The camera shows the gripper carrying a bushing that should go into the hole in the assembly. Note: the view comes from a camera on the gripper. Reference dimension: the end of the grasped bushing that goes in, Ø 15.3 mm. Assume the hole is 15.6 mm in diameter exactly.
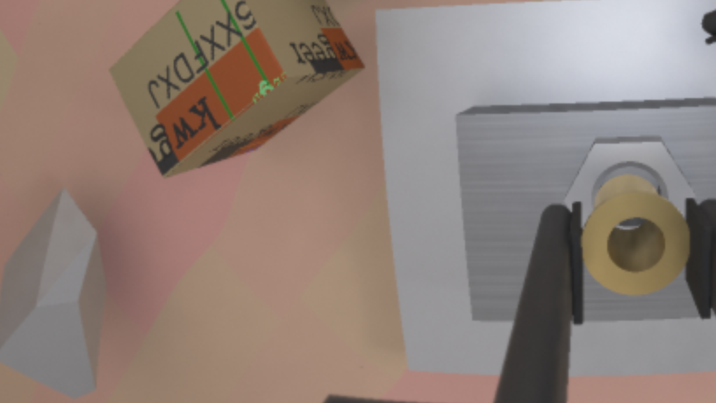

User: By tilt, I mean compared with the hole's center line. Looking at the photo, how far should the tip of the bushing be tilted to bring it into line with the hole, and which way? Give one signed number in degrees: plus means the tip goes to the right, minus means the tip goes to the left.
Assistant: 3°
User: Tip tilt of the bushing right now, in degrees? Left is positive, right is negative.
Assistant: +3°
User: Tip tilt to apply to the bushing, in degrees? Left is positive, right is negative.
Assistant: -3°
